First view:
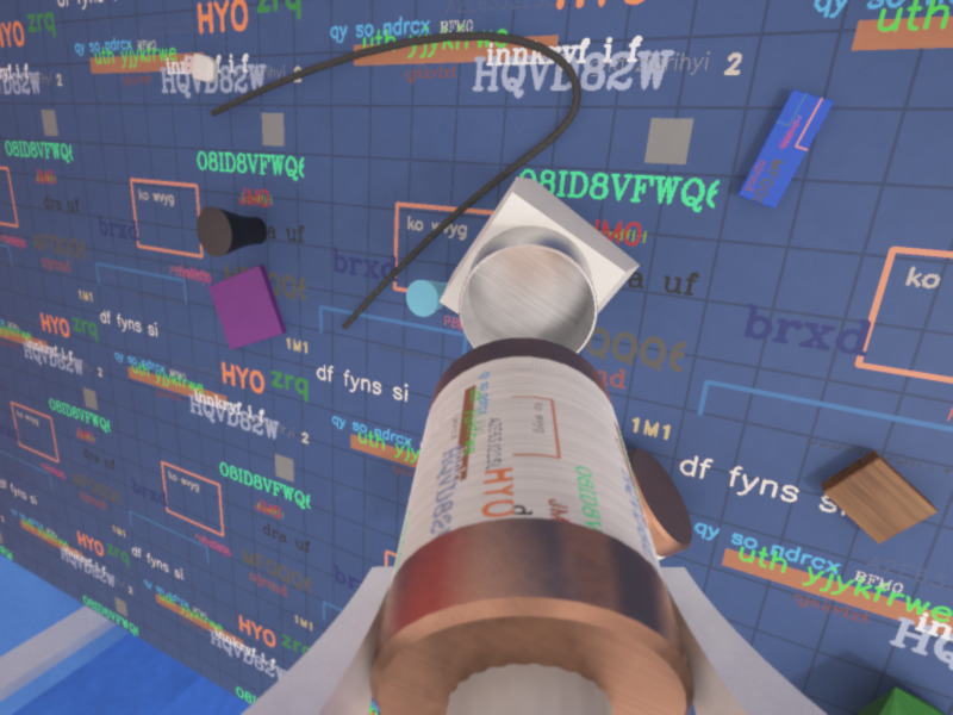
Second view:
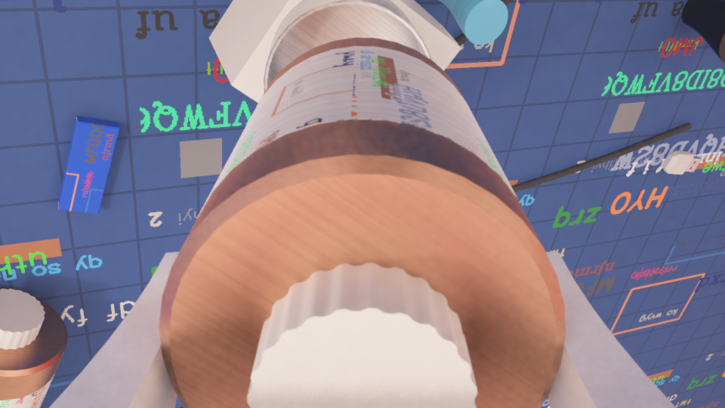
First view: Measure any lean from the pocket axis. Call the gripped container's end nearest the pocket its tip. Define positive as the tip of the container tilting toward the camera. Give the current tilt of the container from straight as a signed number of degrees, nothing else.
2

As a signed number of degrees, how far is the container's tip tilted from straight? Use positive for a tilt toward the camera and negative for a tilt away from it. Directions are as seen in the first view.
+2°

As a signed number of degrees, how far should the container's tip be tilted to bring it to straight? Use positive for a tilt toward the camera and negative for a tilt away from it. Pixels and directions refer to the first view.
-2°

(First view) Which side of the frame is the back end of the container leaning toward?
Right

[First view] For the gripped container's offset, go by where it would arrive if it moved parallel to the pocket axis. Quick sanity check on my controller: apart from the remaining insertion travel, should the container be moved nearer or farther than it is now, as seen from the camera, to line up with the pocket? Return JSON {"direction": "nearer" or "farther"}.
{"direction": "nearer"}
